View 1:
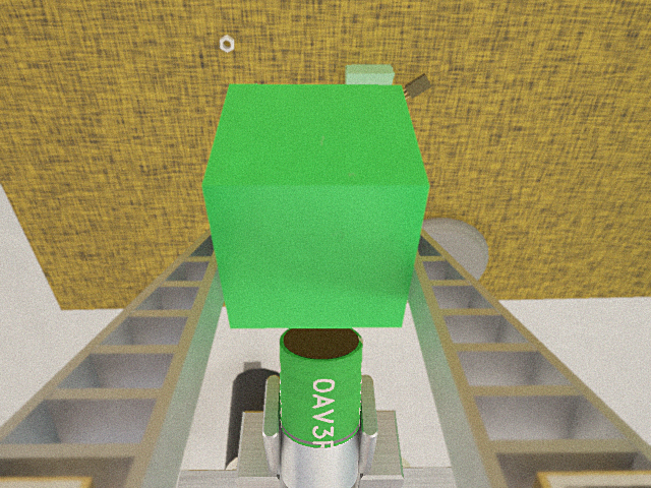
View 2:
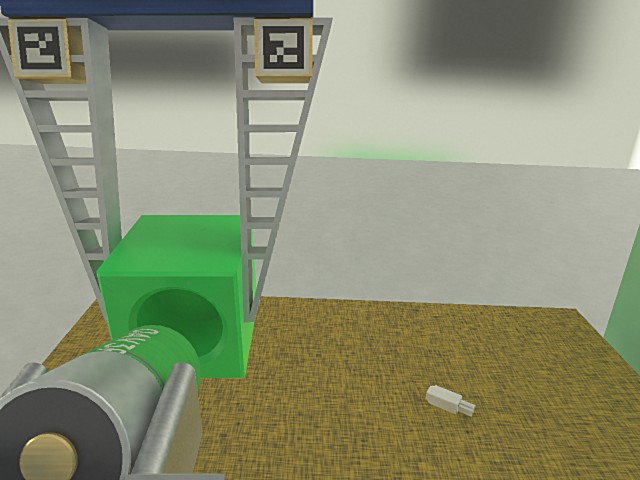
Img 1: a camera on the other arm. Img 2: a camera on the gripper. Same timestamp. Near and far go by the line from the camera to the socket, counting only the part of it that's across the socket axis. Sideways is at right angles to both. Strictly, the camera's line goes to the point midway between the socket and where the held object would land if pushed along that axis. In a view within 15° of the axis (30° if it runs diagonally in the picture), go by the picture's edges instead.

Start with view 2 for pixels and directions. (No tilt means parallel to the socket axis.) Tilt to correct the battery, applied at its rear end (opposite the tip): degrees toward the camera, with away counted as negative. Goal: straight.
-24°
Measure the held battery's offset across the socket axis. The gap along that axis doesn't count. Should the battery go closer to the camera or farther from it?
Farther
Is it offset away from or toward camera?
Toward
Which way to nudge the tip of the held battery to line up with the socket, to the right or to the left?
Right
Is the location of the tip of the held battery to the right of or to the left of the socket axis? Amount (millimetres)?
Left, 2 mm
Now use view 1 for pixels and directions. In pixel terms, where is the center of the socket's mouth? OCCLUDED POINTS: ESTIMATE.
(321, 270)
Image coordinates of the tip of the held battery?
(321, 339)
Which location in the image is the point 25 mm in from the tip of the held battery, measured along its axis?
(320, 407)
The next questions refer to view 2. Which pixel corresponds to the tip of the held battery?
(152, 373)
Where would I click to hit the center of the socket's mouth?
(178, 329)
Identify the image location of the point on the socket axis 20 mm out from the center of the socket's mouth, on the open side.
(161, 372)
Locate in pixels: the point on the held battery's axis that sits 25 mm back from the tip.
(114, 406)
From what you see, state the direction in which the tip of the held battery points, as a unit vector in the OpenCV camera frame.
[0.01, 0.01, 1.00]
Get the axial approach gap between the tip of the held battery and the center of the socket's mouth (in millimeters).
26 mm
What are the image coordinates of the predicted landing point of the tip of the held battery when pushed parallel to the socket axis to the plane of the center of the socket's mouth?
(176, 317)
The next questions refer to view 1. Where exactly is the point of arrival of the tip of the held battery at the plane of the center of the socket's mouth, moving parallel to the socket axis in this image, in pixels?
(321, 283)
